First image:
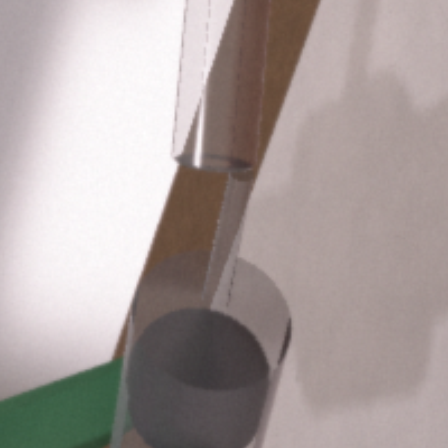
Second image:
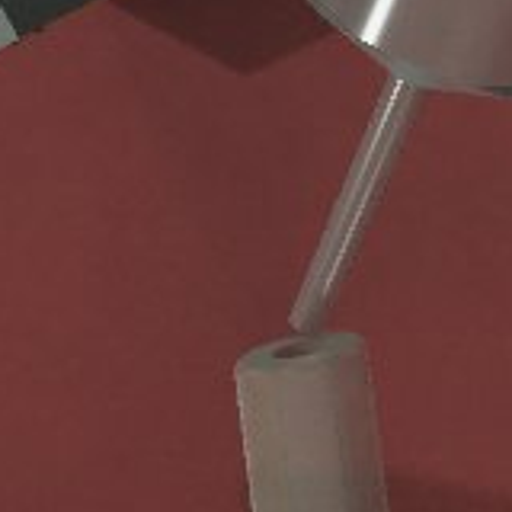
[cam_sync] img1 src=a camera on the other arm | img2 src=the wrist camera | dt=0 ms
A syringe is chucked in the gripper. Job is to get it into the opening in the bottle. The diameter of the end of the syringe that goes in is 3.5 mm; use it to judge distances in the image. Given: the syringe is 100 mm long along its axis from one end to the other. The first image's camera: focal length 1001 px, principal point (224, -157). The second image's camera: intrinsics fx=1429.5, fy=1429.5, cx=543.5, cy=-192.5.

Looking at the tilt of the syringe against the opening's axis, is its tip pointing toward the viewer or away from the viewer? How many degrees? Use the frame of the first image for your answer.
Toward, 32 deg

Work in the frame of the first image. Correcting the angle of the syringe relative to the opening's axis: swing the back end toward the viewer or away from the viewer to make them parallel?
Toward

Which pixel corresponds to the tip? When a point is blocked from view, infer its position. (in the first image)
(241, 172)

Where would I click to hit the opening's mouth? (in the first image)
(213, 162)

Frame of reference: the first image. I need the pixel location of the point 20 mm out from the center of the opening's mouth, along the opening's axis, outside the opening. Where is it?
(197, 338)

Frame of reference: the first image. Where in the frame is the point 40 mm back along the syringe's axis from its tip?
(196, 392)

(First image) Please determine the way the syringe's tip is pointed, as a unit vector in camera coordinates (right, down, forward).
[0.15, -0.89, -0.43]

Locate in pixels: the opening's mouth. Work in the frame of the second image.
(299, 349)

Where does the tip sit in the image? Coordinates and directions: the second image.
(304, 326)

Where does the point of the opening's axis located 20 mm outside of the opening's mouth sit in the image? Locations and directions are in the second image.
(266, 94)

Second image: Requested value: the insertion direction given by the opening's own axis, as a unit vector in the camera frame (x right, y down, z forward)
[0.15, 0.98, -0.09]

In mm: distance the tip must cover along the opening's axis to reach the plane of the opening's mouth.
1 mm

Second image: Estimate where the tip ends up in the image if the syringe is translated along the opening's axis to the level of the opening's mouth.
(306, 337)

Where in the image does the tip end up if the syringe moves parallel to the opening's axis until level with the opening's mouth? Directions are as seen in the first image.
(242, 165)

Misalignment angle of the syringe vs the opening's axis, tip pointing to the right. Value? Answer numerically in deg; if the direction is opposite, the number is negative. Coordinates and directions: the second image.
-30

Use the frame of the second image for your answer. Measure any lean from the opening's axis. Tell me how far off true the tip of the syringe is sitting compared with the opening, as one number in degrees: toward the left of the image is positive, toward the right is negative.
30°
